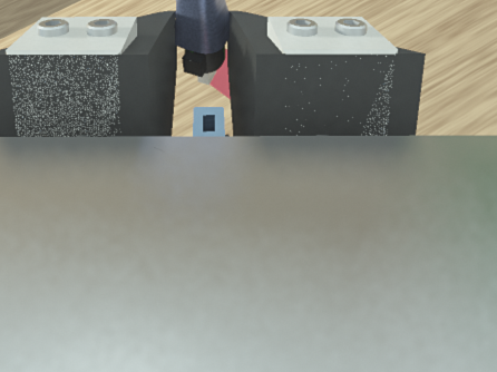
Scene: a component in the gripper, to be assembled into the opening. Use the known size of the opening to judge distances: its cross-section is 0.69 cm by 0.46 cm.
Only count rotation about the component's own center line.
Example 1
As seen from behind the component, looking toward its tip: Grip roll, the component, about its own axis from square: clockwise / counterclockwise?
clockwise
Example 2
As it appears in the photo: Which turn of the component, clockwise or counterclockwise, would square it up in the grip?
counterclockwise
